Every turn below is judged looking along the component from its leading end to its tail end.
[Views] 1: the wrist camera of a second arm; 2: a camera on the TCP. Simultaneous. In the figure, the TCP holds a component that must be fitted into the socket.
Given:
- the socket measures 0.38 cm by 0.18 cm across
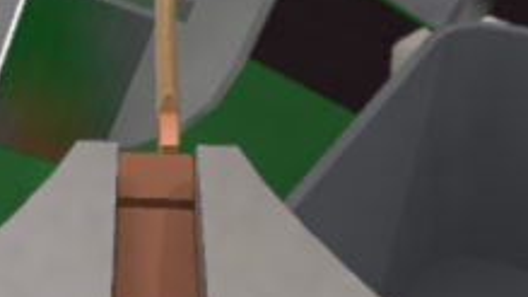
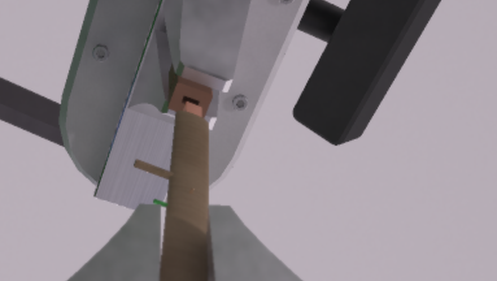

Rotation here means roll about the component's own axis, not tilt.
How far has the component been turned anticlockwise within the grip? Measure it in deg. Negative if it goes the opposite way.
+20
